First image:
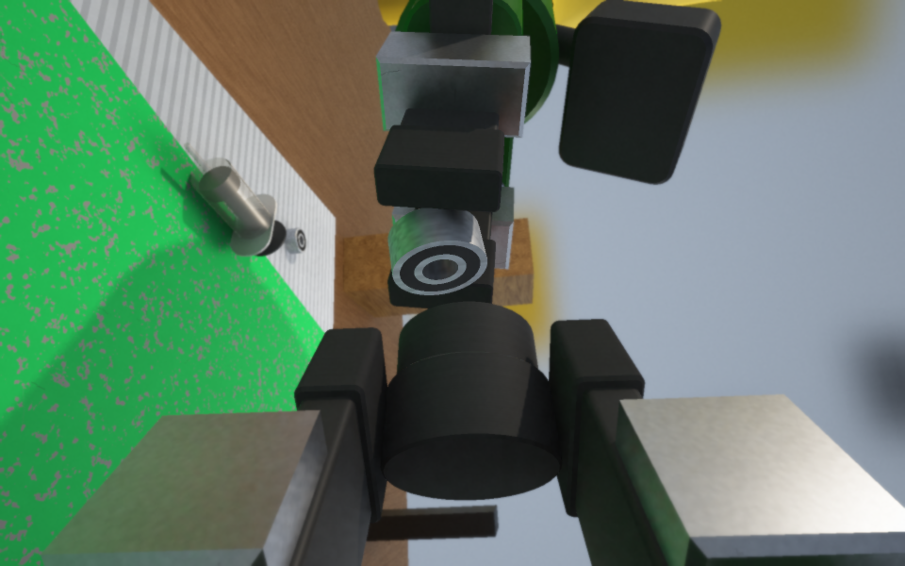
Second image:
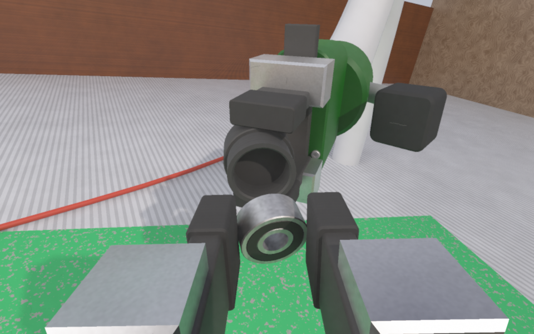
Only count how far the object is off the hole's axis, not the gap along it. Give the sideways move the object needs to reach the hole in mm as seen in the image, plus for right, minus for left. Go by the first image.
+4.8 mm
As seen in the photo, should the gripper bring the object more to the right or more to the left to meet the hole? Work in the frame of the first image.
It should bring it more to the right.
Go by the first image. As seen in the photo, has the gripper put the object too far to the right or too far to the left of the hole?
It has put it too far to the left.
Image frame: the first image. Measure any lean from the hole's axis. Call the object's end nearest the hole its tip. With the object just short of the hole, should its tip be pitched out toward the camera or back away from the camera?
Out toward the camera
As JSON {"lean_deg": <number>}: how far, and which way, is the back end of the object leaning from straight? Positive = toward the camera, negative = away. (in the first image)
{"lean_deg": 8}
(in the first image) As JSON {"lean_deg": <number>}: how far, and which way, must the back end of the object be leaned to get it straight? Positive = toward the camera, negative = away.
{"lean_deg": -8}
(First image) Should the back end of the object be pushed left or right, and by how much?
Right, 9°
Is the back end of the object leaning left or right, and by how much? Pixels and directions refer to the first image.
Left, 9°
